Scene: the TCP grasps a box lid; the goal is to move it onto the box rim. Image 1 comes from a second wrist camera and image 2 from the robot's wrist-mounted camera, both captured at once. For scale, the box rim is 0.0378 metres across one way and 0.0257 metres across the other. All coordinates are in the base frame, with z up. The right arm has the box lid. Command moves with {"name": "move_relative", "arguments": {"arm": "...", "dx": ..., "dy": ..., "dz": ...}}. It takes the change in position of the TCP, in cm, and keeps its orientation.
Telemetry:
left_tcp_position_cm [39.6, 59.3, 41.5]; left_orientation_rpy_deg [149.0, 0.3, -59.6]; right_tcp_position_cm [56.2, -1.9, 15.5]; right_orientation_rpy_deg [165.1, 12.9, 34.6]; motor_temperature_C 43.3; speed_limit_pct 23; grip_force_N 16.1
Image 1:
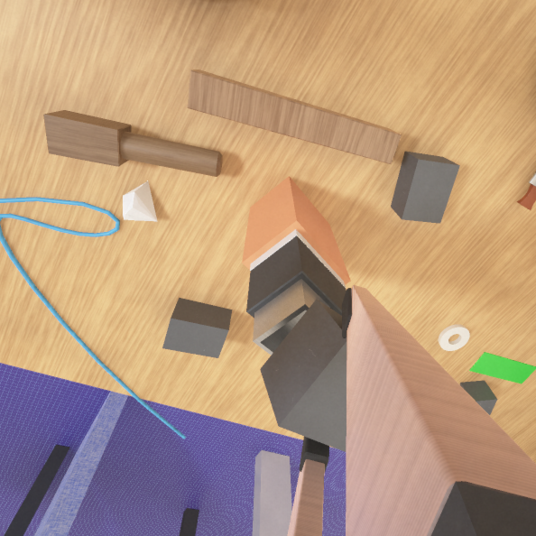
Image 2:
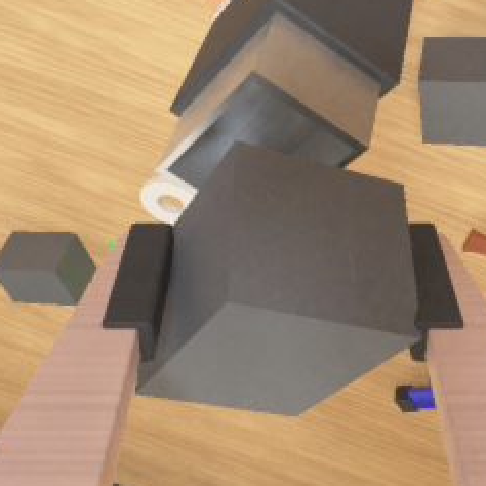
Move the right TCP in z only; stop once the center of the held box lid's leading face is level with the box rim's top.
{"name": "move_relative", "arguments": {"arm": "right", "dx": 0.0, "dy": 0.0, "dz": -0.8}}

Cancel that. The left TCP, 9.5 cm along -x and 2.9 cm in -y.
{"name": "move_relative", "arguments": {"arm": "left", "dx": -9.5, "dy": -2.9, "dz": 0.0}}

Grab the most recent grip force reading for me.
16.1 N
